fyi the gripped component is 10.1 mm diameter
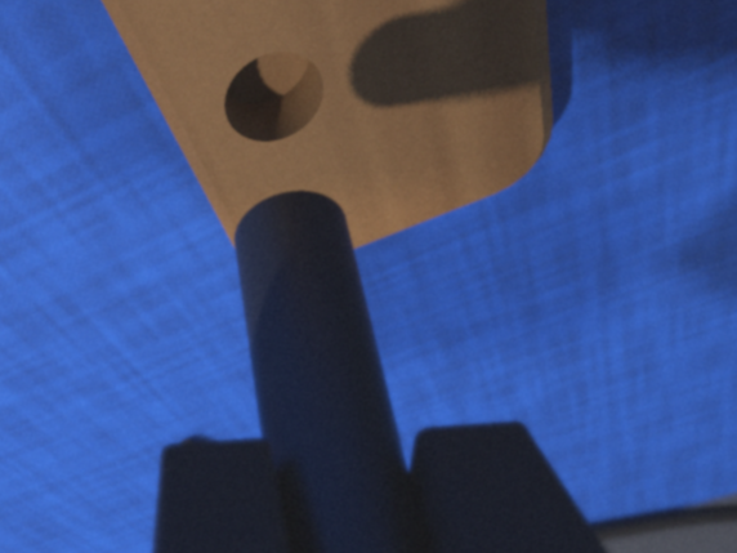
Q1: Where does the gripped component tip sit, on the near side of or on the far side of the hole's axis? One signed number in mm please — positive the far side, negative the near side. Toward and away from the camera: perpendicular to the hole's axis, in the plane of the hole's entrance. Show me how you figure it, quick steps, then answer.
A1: Tip at [290, 234], hole at [273, 98]
Gap along the axis ≈ 22.0 mm
Pushed straight in, it lands at [249, 88]
Its miss has a component of 18.7 px to the near side
Scale that way ≈ 8.19 px/mm
Offset = 18.7 / 8.19 = 2.3 mm
Answer: -2.3
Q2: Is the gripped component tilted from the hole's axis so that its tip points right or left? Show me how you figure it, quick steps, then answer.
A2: Tip at [290, 234]
20 mm back along its center line: [325, 420]
If it were straight, that would be at [341, 416]
The difference has a component of 15.9 px left
At about 13.27 px/mm, that's 15.9 / 13.27 = 1.2 mm
Its rear end leans asin(1.2 / 20) = 3° that way, so its tip points right
Answer: right
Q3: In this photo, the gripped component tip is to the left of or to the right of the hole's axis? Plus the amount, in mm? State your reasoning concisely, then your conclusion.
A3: Tip at [290, 234], hole at [273, 98]
Gap along the axis ≈ 22.0 mm
Pushed straight in, it lands at [249, 88]
Its miss has a component of 20.6 px left
Scale that way ≈ 9.78 px/mm
Offset = 20.6 / 9.78 = 2.1 mm
Answer: left, 2.1 mm
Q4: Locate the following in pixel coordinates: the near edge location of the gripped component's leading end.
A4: [277, 193]
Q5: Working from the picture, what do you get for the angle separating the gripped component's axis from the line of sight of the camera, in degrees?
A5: 45°
